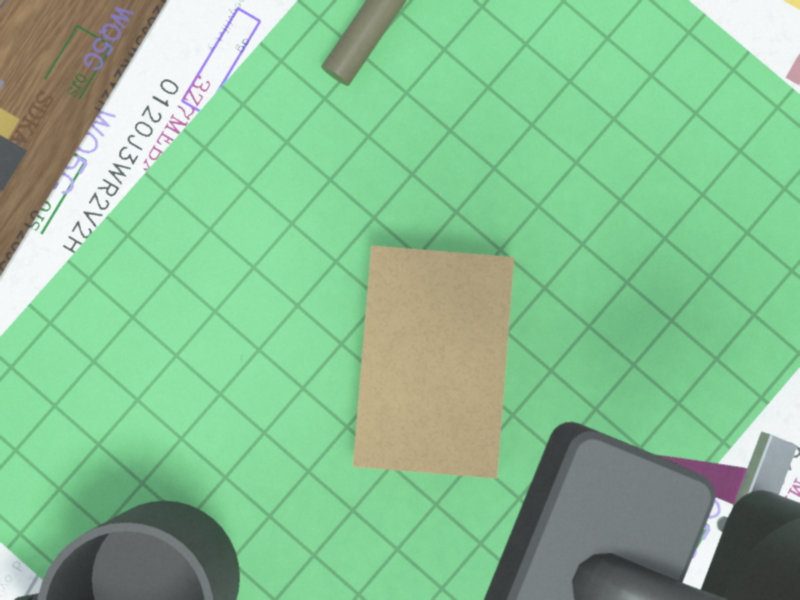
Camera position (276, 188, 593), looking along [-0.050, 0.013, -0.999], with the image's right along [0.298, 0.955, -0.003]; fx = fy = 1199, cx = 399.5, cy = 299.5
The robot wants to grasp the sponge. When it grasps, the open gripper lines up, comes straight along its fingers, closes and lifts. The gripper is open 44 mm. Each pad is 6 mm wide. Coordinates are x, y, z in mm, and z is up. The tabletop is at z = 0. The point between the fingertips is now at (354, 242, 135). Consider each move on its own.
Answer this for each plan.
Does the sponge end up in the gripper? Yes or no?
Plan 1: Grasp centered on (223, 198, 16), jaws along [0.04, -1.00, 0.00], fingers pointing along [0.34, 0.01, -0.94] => No
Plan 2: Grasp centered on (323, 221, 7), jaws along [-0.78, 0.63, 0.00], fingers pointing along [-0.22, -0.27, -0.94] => No
